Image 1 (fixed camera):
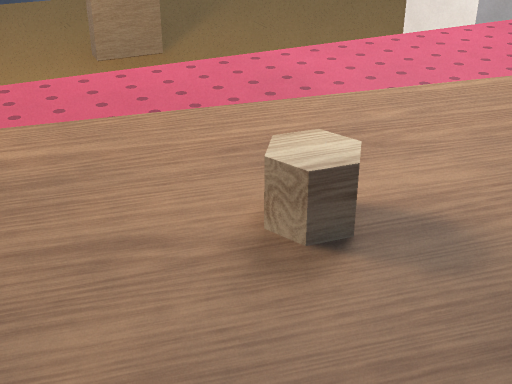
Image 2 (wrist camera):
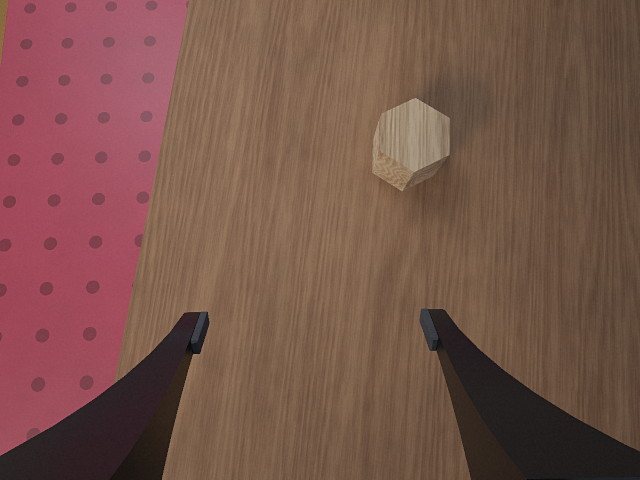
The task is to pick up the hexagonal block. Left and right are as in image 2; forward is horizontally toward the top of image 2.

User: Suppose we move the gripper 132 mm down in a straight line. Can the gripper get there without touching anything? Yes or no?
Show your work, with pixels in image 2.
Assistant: Path of the gripper's tip: (314, 315) to (314, 322)
Height above the table: 122 mm to -10 mm
After 122 mm, a finger hits the table at (374, 323).
Answer: No
